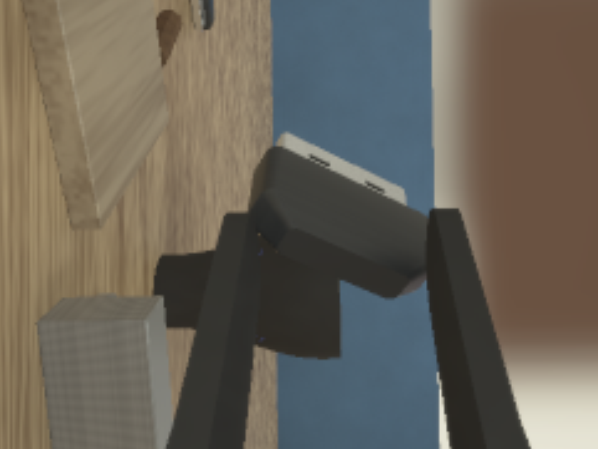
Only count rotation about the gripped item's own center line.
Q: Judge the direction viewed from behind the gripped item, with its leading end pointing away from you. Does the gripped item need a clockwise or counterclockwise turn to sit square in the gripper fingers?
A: counterclockwise
